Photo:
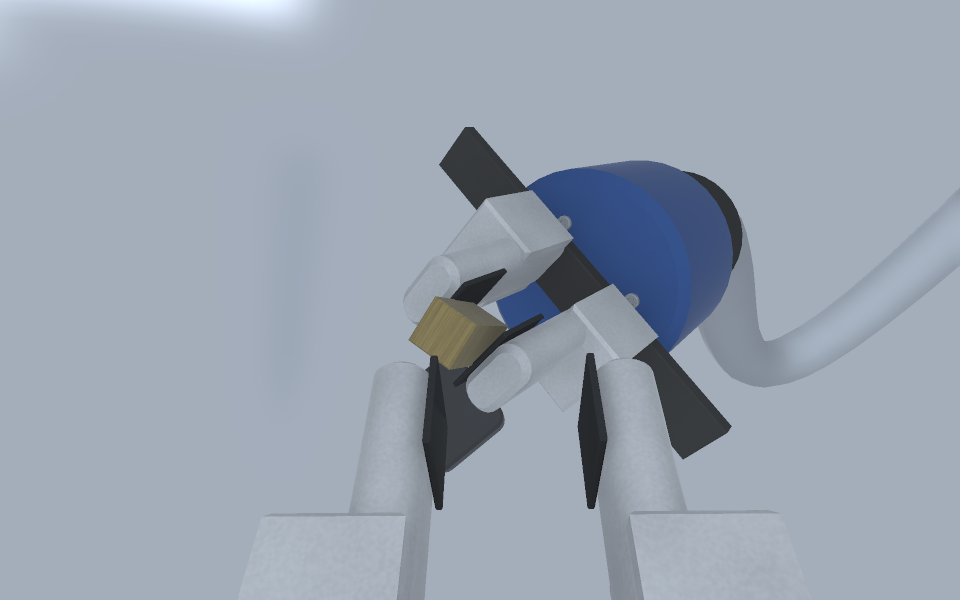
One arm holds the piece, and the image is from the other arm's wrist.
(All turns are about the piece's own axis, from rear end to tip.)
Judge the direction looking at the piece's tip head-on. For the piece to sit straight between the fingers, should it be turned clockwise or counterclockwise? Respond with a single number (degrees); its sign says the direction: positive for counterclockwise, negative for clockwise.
-17
